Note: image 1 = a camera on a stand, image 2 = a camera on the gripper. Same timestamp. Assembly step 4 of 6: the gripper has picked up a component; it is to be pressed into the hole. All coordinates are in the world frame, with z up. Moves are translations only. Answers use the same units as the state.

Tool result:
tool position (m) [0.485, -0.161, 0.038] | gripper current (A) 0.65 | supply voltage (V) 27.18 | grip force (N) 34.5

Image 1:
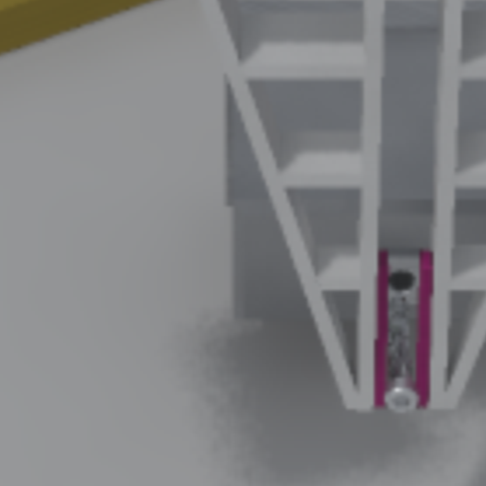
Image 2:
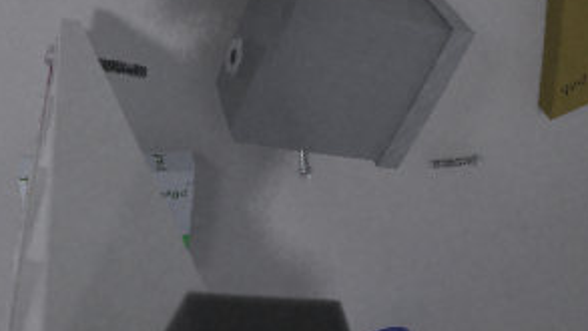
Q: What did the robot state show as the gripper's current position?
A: [0.485, -0.161, 0.038]
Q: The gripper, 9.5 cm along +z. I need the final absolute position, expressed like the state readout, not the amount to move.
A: [0.485, -0.161, 0.133]
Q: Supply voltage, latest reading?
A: 27.18 V
